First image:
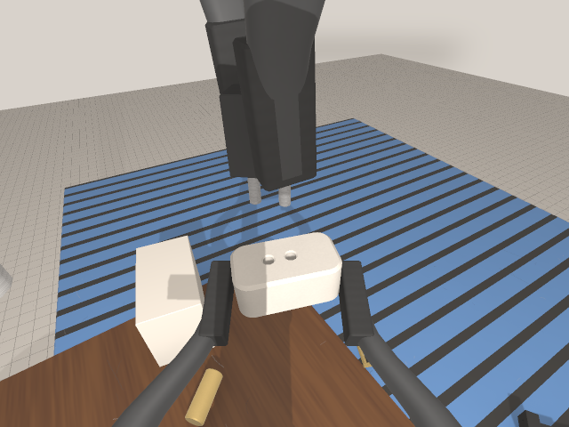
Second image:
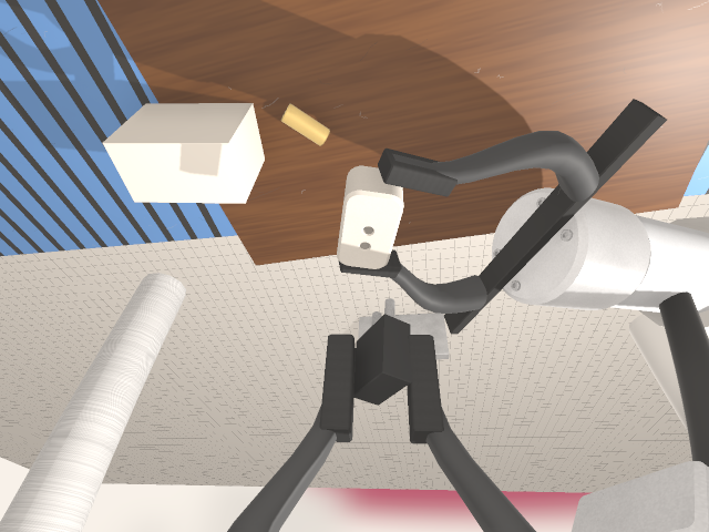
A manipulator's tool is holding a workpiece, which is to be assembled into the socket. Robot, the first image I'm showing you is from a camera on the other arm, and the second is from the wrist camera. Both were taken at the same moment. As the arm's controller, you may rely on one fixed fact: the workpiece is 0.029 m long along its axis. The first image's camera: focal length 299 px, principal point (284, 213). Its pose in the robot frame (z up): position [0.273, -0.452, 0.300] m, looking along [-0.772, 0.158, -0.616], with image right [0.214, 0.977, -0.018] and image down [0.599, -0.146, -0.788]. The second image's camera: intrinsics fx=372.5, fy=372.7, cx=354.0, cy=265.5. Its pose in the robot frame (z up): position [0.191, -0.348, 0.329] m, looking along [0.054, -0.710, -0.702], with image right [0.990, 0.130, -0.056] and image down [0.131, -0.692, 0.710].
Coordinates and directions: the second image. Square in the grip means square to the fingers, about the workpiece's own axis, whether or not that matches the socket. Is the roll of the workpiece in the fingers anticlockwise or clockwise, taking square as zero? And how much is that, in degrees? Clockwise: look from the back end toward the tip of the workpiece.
Clockwise, 31°

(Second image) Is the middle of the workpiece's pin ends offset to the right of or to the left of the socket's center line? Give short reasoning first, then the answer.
Tip at (383, 308), socket at (366, 239)
Gap along the axis ≈ 29.3 mm
Pushed straight in, it lands at (383, 245)
Its miss has a component of 17.6 px to the right
Scale that way ≈ 2.65 px/mm
Offset = 17.6 / 2.65 = 6.6 mm
So: Right

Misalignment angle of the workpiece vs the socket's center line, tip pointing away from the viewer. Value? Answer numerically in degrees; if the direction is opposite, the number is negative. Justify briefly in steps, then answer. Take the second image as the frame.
If it were straight, the workpiece would be seen about 53° from end-on
It's seen about 51° from end-on
Its back end leans 53 - 51 = 2° toward the viewer, so its tip points away from the viewer
So: 2

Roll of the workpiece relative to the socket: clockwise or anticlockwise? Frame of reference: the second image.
Clockwise

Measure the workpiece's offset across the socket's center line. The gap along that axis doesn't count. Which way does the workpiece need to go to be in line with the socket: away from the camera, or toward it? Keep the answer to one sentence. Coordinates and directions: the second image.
It needs to go toward the camera.

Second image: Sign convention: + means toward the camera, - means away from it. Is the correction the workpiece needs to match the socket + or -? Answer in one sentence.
The correction is +.

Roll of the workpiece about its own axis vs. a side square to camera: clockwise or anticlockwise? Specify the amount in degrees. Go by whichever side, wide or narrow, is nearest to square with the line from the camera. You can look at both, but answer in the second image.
Clockwise, 30°
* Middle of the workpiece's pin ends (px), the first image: (270, 202)
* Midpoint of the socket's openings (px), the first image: (279, 257)
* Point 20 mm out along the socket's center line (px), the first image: (275, 212)
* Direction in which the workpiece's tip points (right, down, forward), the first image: [0.01, 0.81, 0.59]
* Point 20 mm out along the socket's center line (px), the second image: (364, 279)
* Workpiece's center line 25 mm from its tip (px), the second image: (380, 377)
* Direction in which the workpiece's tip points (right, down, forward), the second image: [0.08, -0.70, 0.71]
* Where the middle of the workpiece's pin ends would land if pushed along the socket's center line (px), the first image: (277, 274)

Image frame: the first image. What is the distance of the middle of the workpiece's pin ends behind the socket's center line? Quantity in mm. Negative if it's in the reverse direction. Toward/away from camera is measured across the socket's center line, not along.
-7.3
